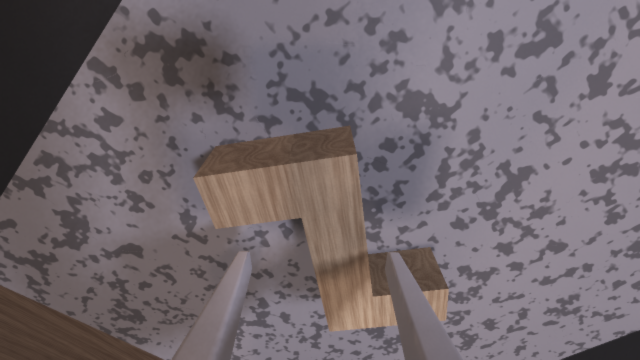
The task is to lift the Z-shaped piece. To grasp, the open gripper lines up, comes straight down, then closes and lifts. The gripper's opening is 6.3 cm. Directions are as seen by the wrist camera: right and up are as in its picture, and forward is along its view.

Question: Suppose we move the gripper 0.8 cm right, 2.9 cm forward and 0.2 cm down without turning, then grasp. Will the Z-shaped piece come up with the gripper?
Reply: Yes

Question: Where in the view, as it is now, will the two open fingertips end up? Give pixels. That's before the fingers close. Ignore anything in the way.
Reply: [277, 249] and [389, 250]

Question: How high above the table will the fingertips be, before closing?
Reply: 1.4 cm

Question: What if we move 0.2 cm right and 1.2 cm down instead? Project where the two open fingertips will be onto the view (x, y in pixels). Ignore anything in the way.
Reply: [256, 284] and [391, 285]

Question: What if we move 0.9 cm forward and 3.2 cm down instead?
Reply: [254, 319] and [382, 320]

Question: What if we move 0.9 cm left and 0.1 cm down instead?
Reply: [232, 262] and [367, 263]

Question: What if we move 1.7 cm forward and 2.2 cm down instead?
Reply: [258, 292] and [379, 293]
